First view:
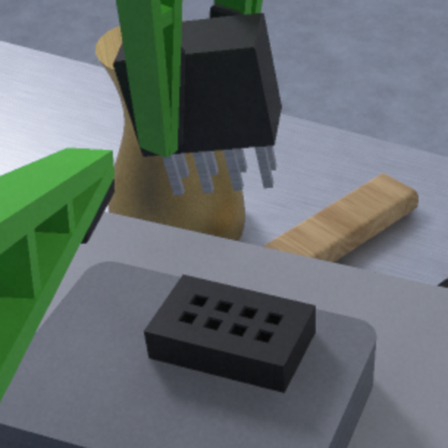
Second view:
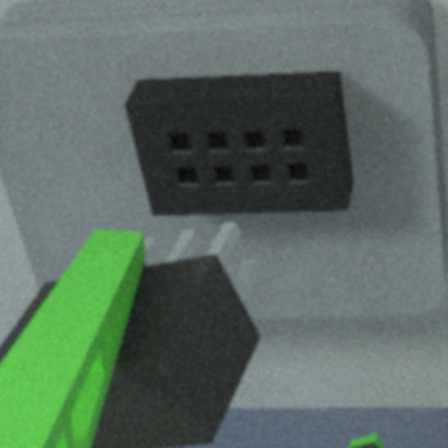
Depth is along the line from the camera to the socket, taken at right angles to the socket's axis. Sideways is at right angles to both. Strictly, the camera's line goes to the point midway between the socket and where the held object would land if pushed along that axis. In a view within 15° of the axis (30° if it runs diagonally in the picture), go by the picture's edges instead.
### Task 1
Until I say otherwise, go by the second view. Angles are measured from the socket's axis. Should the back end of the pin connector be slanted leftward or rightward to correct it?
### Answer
It should be slanted rightward.

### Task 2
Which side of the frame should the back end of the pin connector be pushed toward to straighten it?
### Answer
Right

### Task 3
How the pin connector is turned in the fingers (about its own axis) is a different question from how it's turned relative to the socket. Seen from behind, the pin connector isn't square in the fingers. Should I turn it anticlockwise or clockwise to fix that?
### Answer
clockwise

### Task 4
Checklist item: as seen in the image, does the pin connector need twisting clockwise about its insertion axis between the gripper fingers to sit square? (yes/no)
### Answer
Yes

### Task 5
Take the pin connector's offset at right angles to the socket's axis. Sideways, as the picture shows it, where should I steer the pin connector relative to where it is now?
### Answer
Further right

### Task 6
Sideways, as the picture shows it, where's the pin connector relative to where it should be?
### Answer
Too far left

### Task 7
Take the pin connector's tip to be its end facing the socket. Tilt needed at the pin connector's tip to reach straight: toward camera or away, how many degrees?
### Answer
Away, 6.3°

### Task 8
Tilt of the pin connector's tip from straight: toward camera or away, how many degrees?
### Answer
Toward, 6.3°

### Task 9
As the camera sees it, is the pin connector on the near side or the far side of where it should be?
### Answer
the near side

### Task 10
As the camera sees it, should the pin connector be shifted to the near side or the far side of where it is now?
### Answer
the far side

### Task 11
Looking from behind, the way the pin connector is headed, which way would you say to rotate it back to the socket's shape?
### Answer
Clockwise.

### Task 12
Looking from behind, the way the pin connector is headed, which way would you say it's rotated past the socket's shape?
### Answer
Counterclockwise.

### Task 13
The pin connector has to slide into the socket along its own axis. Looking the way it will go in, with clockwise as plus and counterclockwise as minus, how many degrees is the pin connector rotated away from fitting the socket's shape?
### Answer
-14.8°
